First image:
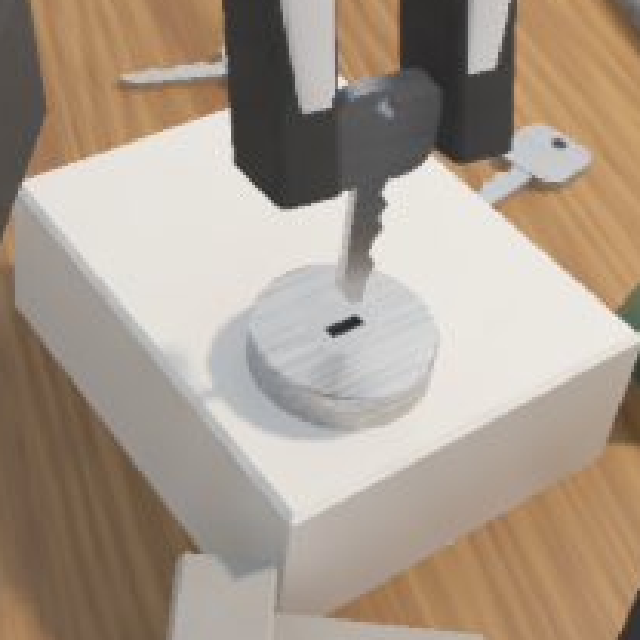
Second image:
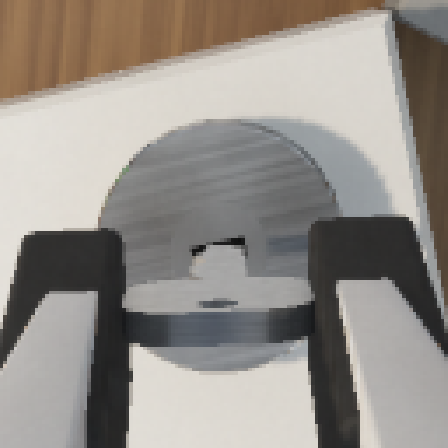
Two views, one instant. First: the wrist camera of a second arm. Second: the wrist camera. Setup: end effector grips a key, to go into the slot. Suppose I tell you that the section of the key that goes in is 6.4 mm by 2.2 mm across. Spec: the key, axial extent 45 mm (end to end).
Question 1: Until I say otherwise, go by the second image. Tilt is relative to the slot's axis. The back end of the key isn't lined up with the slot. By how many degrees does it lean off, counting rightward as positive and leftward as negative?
+2°
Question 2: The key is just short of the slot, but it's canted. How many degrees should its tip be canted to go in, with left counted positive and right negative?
-2°
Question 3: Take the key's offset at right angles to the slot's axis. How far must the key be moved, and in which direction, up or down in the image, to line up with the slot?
1.0 mm down
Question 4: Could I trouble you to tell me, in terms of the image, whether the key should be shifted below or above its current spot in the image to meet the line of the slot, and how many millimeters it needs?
Below, 1.0 mm
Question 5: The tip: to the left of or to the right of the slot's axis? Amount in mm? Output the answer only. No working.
Left, 0.3 mm
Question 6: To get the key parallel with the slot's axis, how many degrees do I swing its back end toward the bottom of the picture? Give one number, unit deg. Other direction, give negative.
1
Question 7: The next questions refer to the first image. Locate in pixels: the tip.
(354, 297)
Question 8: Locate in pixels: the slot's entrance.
(344, 326)
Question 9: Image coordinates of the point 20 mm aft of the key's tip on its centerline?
(367, 207)
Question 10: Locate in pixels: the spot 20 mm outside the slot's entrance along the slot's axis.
(359, 238)
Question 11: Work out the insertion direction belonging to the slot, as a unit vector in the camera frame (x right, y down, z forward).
[-0.08, 0.77, 0.63]
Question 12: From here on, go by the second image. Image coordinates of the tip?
(216, 254)
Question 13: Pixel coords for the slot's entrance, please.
(219, 251)
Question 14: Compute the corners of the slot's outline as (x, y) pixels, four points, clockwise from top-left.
(190, 247), (243, 235), (248, 256), (195, 267)
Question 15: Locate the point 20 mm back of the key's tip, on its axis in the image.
(217, 282)
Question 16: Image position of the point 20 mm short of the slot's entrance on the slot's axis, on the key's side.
(215, 280)
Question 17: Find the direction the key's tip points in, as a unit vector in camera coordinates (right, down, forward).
[0.08, -0.27, 0.96]
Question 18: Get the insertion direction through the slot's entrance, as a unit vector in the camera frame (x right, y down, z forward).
[0.10, -0.28, 0.95]
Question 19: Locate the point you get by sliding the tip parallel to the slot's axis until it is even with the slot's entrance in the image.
(217, 244)
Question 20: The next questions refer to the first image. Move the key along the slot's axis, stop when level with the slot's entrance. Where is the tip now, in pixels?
(348, 330)
